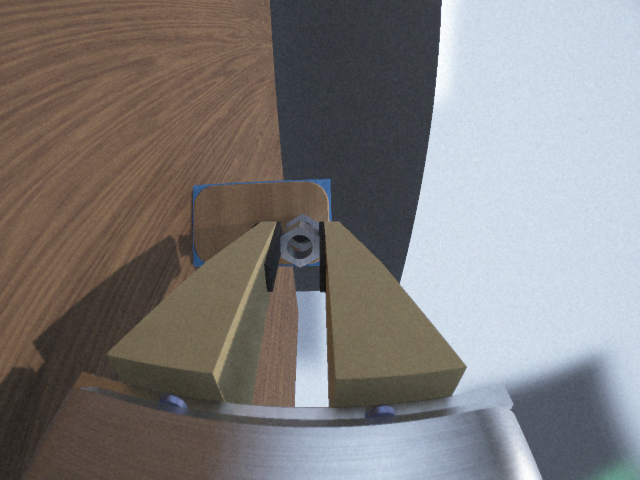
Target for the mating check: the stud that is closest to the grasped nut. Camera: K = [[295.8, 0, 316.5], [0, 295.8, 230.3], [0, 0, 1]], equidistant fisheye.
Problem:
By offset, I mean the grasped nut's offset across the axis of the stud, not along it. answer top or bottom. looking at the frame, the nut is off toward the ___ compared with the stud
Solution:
bottom
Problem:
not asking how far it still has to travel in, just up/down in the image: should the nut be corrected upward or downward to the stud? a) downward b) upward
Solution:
b
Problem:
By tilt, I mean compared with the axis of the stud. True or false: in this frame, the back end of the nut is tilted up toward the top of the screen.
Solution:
False
